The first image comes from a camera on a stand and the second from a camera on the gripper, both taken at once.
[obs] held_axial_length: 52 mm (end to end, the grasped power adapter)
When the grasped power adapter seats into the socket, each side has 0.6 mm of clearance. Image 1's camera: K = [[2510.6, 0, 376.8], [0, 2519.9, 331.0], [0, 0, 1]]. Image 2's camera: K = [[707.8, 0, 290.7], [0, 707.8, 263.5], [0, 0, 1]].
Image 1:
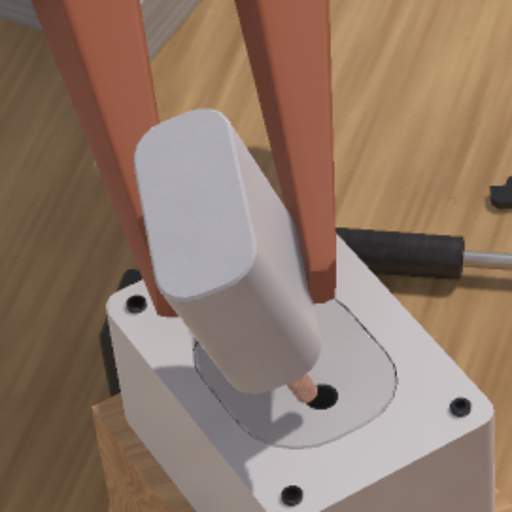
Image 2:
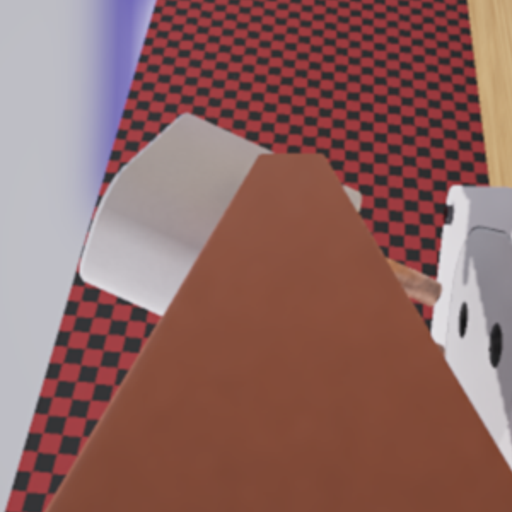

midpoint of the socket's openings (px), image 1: (294, 365)
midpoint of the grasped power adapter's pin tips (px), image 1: (298, 352)
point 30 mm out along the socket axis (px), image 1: (283, 253)
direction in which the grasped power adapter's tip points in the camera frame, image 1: [0.32, 0.50, 0.81]
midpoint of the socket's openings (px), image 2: (477, 331)
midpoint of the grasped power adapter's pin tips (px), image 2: (439, 325)
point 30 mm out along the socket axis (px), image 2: (285, 314)
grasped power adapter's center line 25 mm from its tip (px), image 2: (295, 259)
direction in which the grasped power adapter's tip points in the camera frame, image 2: [0.91, 0.41, 0.04]
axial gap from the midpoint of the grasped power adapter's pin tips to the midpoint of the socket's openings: 5.6 mm
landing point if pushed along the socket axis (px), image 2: (474, 328)
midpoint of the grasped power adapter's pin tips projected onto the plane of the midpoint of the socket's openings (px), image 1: (300, 372)

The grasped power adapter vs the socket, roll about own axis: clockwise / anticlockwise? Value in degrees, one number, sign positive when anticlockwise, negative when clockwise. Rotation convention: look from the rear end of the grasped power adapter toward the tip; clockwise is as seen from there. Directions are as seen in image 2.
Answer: -22.9

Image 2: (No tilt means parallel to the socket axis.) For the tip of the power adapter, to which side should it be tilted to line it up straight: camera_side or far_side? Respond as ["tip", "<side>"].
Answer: ["tip", "camera_side"]

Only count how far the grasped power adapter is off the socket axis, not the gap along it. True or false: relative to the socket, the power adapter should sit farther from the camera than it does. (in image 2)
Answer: False

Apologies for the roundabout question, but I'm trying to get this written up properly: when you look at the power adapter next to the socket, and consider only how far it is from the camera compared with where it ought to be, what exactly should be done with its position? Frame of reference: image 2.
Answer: Move it closer to the camera

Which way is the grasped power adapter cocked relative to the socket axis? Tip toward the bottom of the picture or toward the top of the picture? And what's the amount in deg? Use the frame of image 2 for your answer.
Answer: down, 19.1°

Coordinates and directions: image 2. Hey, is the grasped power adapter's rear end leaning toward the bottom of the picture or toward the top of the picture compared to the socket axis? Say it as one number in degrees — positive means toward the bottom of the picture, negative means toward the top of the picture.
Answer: -19.1

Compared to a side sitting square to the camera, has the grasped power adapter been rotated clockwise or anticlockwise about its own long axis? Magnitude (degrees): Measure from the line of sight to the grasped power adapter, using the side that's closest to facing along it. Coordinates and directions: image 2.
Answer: clockwise, 28.4°
